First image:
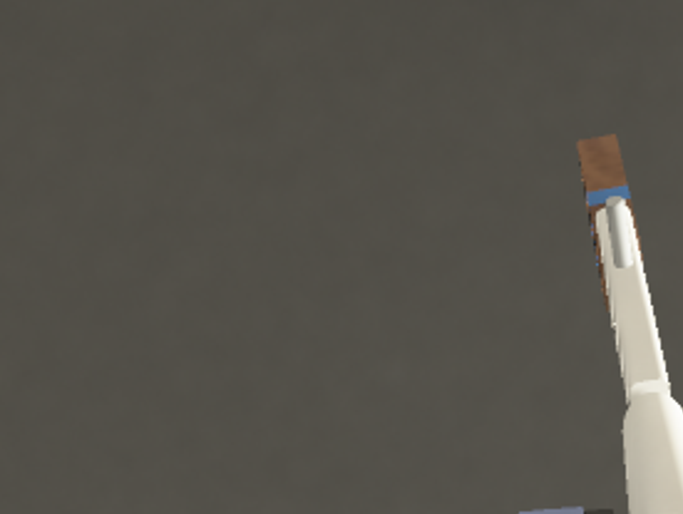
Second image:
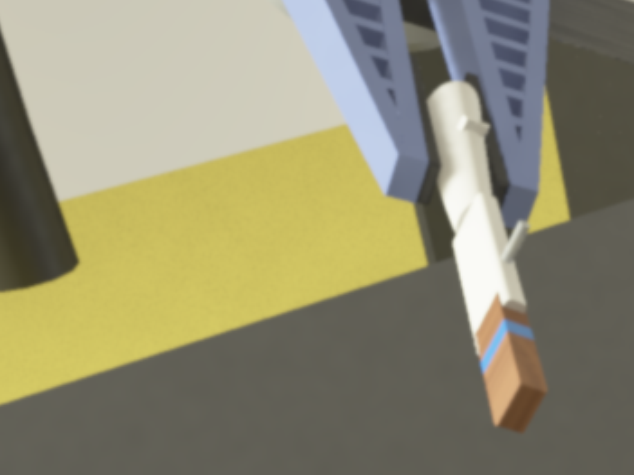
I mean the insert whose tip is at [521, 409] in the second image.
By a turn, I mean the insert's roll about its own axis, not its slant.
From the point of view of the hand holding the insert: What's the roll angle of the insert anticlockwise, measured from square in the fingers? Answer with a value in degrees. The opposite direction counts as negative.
+7
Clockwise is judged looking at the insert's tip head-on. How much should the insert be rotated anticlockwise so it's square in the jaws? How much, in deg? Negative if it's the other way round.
+7
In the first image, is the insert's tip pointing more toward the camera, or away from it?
Away
